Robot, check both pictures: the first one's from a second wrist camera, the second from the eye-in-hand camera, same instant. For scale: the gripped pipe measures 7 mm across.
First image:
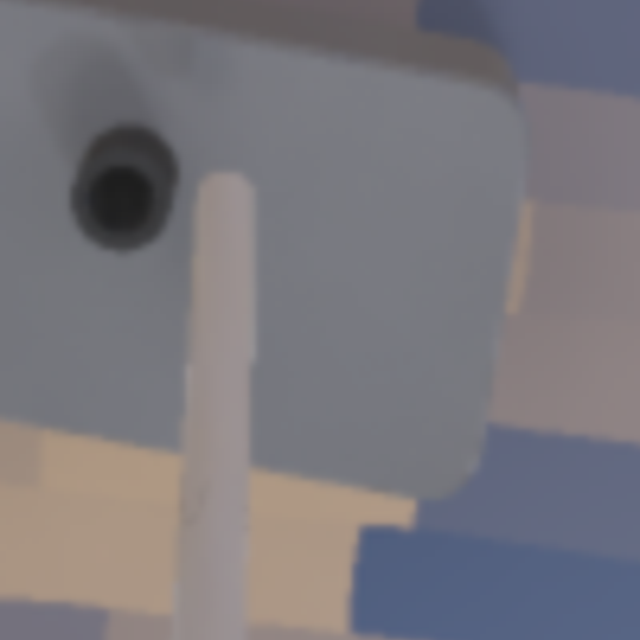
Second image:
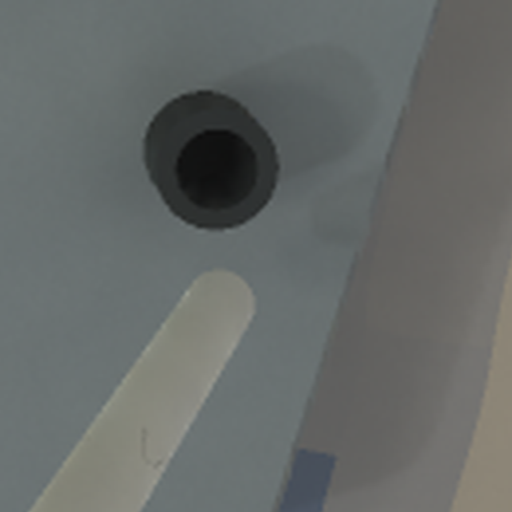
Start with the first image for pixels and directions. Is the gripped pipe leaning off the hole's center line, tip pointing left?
yes
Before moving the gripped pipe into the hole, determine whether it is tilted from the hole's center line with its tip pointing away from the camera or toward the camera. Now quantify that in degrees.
toward, 16 degrees
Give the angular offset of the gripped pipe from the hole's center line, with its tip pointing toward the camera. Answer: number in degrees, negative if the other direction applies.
16
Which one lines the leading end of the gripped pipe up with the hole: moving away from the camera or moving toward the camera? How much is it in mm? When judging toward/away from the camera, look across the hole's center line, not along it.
away, 4.9 mm
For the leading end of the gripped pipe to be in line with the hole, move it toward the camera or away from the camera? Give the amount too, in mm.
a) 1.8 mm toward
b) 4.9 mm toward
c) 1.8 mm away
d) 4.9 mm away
d
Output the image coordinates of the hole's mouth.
(121,200)
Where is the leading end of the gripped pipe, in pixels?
(225,196)
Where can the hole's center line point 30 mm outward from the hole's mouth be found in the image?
(92,287)
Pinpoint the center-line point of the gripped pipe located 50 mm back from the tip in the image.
(214,498)
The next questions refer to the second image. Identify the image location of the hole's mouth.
(216,169)
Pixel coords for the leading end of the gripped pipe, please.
(220,303)
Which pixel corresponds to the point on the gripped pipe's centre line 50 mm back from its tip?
(124,452)
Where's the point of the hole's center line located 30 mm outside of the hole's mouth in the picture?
(265,237)
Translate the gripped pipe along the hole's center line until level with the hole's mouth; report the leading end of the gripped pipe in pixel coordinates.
(216,295)
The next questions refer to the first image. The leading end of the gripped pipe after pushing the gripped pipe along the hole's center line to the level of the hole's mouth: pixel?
(226,187)
